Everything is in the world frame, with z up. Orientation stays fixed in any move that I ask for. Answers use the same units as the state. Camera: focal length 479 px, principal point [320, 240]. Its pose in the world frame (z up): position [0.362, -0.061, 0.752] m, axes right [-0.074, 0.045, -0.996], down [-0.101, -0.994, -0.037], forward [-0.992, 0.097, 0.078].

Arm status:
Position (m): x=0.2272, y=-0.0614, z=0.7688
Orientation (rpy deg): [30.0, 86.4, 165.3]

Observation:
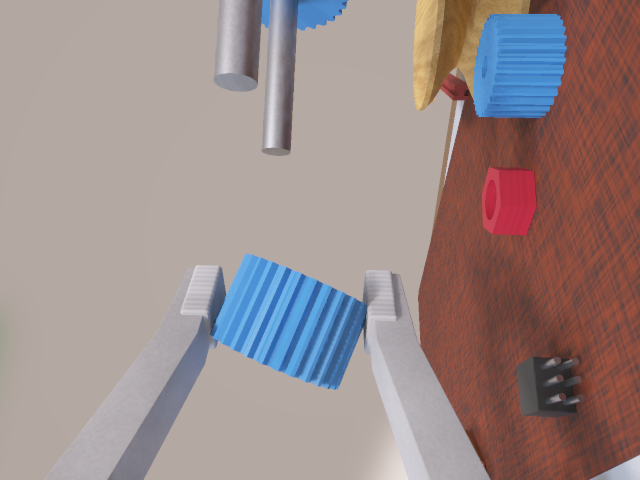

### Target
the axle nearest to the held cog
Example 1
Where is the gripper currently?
x=0.2272, y=-0.0614, z=0.7688
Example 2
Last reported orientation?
[30.0, 86.4, 165.3]
